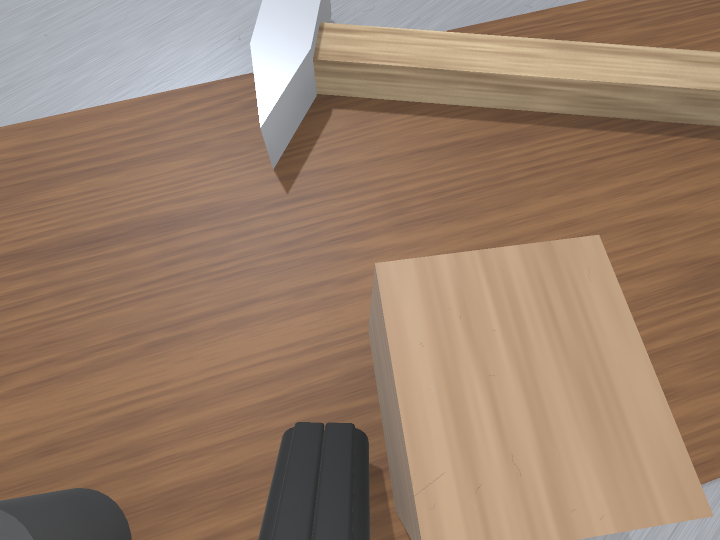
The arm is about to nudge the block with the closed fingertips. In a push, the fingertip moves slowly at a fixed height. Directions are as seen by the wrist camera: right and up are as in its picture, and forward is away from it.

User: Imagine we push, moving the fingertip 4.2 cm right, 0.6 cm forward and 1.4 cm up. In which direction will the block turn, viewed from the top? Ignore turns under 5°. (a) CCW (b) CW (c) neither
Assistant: c

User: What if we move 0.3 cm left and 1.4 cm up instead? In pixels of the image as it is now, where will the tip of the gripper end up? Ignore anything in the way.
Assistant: [314, 408]

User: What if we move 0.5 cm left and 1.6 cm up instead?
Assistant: [309, 400]

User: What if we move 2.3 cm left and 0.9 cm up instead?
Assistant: [253, 423]
